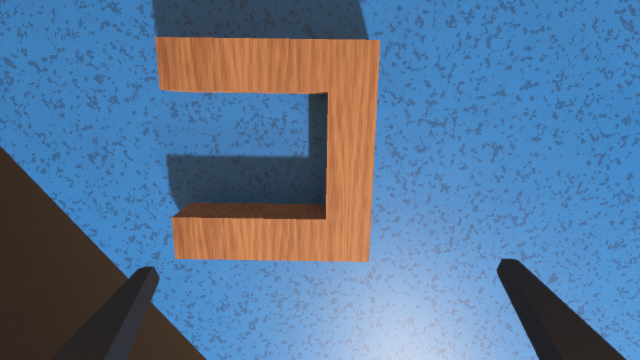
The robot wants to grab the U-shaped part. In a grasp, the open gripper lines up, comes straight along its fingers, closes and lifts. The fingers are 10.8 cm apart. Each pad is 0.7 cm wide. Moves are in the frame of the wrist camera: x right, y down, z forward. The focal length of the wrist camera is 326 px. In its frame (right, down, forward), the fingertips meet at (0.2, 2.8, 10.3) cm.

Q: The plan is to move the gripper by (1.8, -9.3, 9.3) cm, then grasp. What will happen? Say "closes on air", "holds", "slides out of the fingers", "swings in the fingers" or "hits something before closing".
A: hits something before closing

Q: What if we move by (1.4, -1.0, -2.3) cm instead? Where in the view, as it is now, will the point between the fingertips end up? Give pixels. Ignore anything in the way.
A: (387, 253)

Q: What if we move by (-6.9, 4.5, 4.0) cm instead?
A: (168, 344)

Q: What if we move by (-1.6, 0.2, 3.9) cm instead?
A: (289, 248)

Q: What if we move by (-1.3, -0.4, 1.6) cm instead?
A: (289, 245)

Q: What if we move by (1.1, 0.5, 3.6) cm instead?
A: (350, 256)
